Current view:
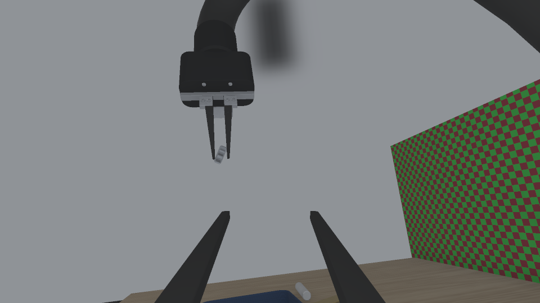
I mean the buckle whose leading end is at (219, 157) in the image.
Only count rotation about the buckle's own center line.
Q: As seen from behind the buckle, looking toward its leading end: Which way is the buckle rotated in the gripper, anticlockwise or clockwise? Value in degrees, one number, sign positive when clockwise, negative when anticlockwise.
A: -25
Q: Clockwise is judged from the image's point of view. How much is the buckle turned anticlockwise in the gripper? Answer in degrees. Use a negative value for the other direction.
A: -25
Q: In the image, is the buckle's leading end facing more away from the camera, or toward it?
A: toward
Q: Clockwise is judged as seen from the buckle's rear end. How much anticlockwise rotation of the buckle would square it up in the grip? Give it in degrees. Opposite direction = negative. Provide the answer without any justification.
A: -25
